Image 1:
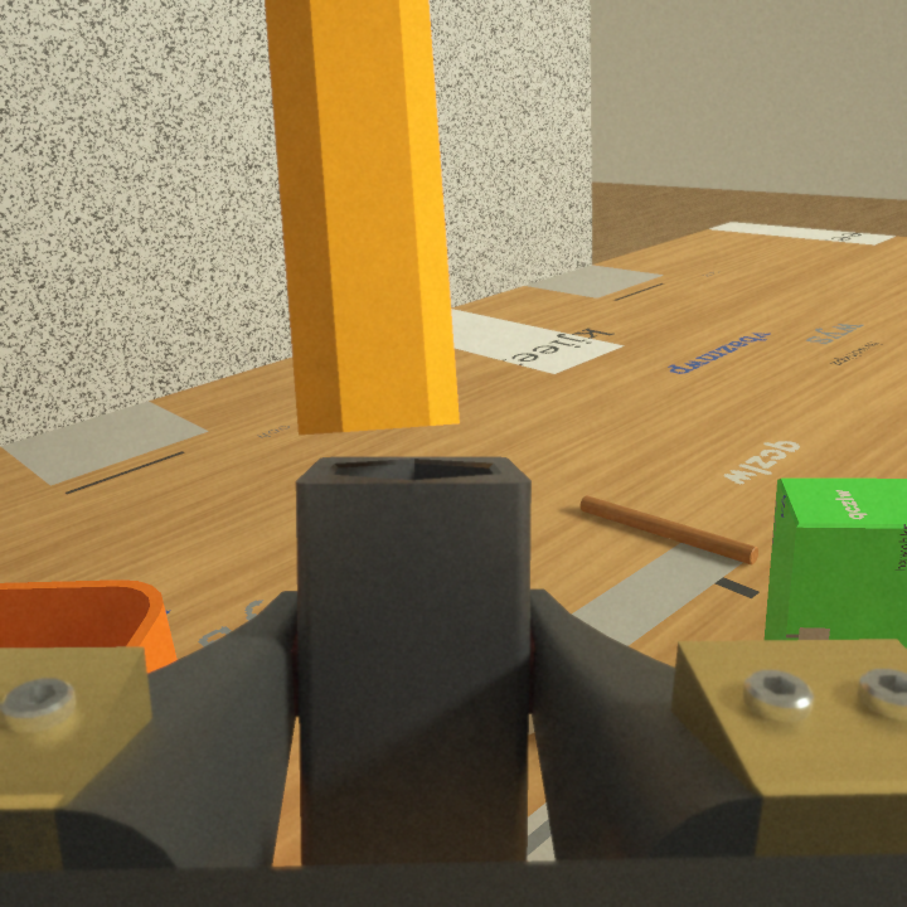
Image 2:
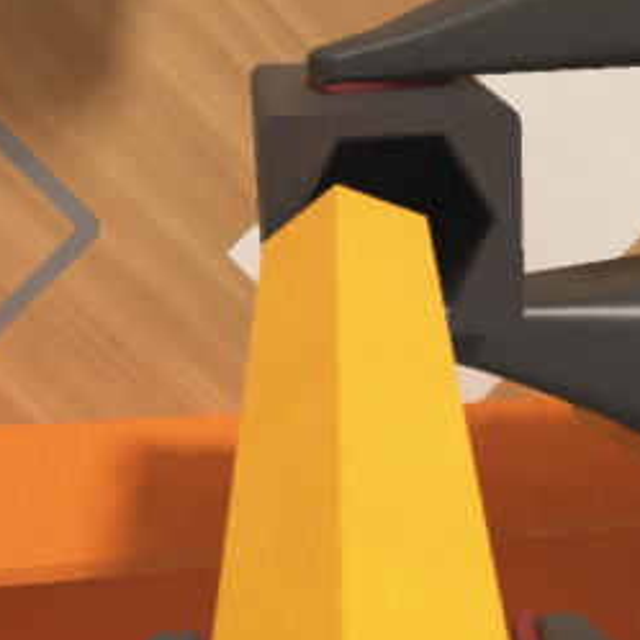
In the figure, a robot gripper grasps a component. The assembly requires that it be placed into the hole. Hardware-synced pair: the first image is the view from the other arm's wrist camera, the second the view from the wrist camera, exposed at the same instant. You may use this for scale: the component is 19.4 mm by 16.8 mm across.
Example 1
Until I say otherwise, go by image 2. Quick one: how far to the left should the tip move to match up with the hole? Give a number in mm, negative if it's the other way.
-4.8
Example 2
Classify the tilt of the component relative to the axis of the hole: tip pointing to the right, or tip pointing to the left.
Right
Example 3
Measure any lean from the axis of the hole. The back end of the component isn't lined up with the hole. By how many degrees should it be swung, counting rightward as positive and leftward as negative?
+3°
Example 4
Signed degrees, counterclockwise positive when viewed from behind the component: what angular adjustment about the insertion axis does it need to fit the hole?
+23
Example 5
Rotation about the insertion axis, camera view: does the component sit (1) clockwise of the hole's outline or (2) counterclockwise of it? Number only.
1
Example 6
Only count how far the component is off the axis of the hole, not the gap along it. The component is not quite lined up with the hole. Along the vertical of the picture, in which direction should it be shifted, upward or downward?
Upward
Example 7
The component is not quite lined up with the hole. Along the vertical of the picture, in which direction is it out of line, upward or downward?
Downward
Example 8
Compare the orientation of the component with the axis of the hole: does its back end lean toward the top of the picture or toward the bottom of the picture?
Down
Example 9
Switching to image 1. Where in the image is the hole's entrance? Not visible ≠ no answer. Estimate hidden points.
(414, 468)
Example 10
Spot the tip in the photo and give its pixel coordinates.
(380, 429)
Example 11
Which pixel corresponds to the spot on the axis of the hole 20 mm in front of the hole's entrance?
(413, 292)
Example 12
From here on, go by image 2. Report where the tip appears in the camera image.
(352, 275)
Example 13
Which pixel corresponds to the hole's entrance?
(394, 226)
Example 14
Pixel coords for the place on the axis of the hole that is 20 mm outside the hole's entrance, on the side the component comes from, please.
(414, 266)
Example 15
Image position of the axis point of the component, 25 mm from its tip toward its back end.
(355, 355)
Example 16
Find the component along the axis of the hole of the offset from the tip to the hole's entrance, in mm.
4.2
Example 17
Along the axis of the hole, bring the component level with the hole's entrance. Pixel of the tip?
(349, 267)
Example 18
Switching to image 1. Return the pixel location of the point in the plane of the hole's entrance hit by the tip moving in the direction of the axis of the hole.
(380, 463)
